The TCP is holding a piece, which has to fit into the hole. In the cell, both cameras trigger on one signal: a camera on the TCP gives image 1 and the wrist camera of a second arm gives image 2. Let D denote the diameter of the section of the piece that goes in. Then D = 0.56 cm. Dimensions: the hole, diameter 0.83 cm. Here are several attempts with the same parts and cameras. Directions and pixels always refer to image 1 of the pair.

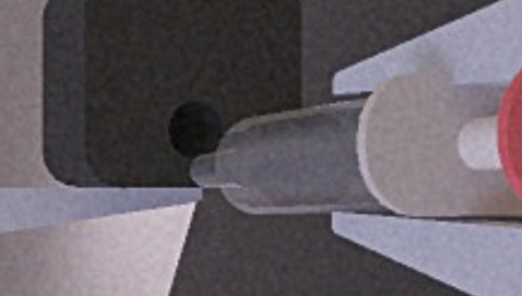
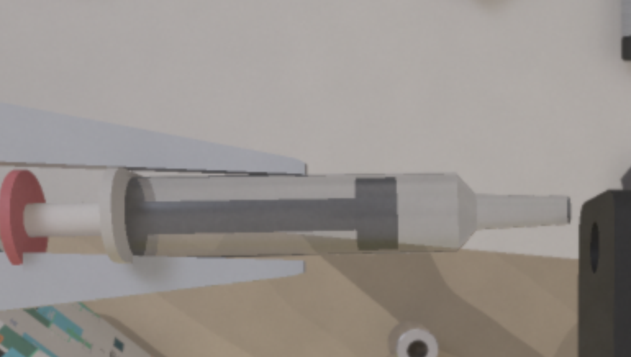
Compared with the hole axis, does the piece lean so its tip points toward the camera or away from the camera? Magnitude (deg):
0 degrees
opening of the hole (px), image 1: (196, 130)
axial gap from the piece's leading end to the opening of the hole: 4.2 mm

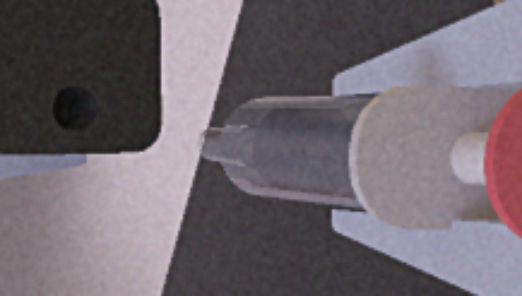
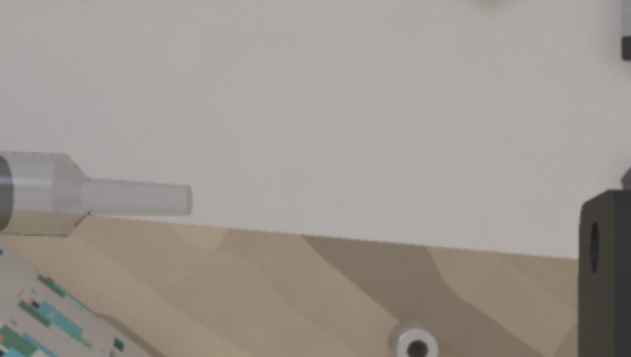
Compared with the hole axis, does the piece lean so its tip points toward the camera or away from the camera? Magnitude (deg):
away, 1 degree
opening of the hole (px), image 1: (75, 108)
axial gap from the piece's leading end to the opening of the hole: 61.7 mm
